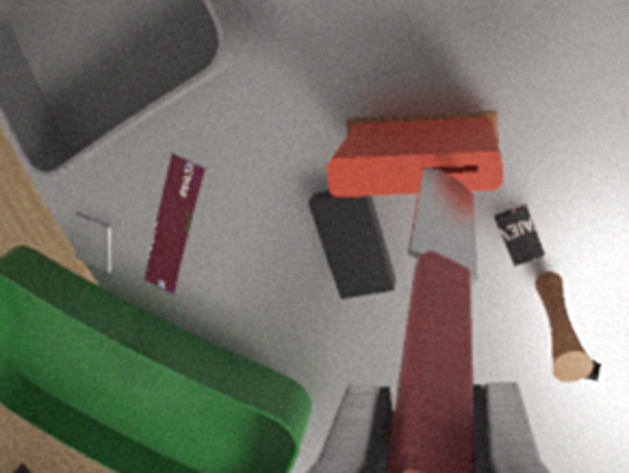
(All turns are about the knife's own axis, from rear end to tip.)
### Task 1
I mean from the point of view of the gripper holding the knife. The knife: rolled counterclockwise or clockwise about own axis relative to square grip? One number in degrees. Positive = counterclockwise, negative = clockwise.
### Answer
-32
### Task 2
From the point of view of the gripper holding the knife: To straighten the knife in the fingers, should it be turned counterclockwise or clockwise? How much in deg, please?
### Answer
Counterclockwise, 32°
